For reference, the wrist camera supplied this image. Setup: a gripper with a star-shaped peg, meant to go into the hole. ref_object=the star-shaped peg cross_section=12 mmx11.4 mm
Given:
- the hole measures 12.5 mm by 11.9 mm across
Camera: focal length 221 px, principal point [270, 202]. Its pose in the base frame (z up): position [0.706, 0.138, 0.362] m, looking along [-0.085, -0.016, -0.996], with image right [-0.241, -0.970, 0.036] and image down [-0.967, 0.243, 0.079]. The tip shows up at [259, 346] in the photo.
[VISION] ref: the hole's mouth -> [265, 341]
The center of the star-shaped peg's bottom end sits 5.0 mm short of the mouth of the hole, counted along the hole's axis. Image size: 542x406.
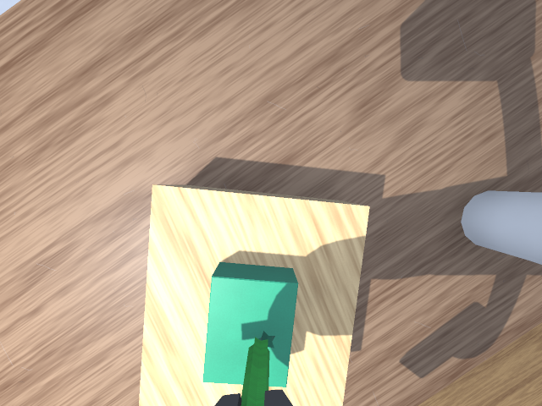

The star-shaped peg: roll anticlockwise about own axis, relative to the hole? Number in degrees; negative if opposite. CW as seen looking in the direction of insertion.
13

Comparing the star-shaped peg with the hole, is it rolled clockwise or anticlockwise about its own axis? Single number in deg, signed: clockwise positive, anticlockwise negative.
-13

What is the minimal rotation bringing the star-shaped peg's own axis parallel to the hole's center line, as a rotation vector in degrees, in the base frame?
[3, 1, 0]

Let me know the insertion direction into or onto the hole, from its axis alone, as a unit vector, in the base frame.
[0.00, 0.00, -1.00]

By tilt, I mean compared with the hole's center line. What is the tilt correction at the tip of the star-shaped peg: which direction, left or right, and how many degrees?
Left, 3°

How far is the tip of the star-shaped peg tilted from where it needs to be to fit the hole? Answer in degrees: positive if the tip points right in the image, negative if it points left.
+3°

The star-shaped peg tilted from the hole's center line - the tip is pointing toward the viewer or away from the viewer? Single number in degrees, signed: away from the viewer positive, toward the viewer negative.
-1
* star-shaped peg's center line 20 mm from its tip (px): [257, 378]
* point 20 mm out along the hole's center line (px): [266, 369]
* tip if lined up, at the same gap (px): [266, 347]
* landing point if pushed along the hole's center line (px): [260, 340]
